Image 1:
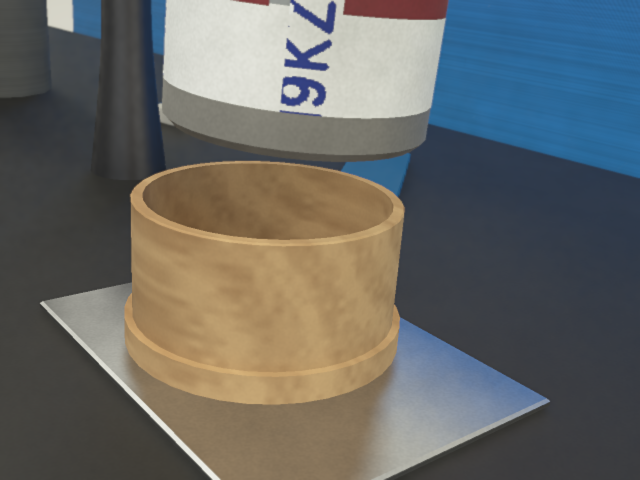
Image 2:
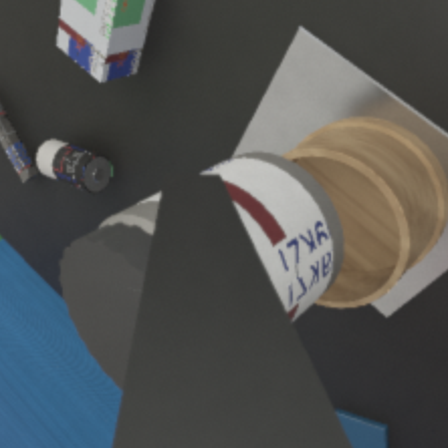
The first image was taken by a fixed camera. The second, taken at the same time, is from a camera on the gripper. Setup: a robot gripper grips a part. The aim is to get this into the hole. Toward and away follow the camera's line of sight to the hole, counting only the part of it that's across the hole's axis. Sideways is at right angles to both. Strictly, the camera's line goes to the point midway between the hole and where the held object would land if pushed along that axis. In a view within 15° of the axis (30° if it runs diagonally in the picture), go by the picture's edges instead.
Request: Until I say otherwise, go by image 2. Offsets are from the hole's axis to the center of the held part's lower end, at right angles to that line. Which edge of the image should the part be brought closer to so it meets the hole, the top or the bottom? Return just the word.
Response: bottom
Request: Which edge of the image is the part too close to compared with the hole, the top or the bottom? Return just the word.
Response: top
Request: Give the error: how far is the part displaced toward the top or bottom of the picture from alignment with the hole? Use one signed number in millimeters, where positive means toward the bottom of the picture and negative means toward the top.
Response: -12.3 mm
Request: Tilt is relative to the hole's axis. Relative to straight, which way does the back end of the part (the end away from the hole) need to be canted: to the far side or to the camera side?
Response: Camera side
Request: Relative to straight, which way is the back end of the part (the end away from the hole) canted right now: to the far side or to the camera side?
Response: Far side
